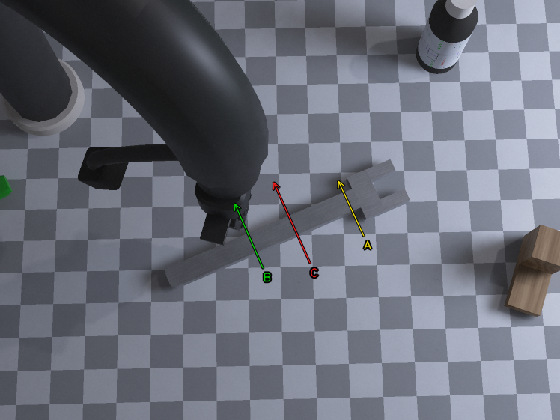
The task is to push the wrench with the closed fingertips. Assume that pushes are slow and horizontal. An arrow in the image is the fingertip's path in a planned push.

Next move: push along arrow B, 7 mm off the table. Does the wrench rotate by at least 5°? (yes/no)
yes
